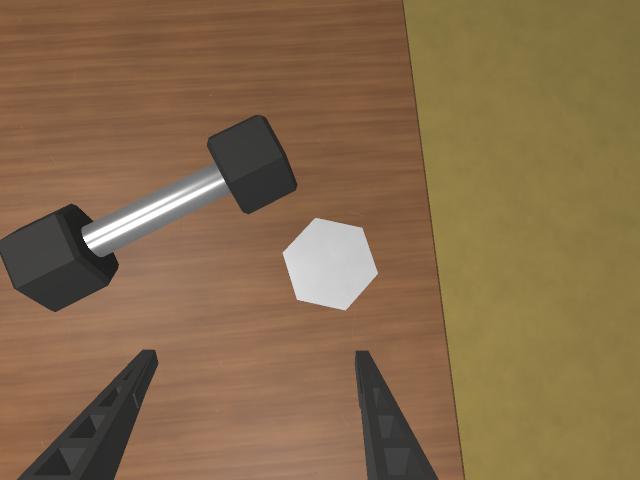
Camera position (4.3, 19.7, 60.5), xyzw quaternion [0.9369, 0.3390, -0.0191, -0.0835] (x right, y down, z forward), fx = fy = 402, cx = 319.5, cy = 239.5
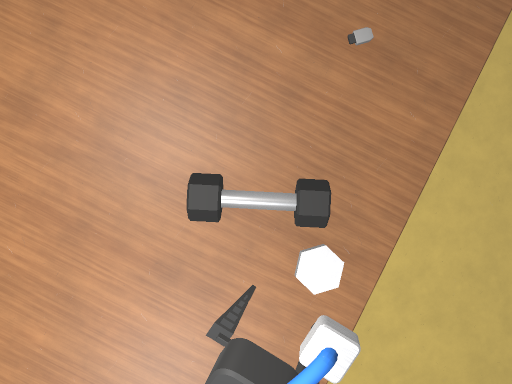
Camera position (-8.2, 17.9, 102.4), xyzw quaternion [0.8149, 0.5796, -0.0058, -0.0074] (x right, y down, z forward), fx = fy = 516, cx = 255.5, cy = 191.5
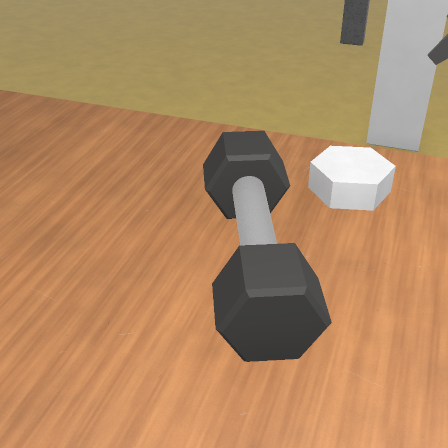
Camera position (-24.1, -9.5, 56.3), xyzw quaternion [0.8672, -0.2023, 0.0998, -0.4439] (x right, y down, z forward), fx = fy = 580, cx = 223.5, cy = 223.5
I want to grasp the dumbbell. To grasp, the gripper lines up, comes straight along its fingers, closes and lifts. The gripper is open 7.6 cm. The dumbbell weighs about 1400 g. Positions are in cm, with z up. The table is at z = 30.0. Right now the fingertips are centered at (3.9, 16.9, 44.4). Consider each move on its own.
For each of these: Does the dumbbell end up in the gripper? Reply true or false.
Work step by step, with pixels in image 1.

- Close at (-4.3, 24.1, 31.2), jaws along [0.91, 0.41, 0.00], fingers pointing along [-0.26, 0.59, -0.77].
Open fingertips: (213, 175) and (310, 202)
Their height above the table: 1.2 cm
Way in: a finger hits the dumbbell at (184, 198).
Answer: false

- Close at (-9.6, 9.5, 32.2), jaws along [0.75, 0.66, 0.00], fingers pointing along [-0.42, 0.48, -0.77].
Open fingertips: (5, 294) and (117, 291)
Their height above the table: 2.2 cm
Way in: clear.
The fingers overlap it by 1.7 cm from their tips.
They meet a corner or a slope.
That's too steep for friction to hold.
Answer: false
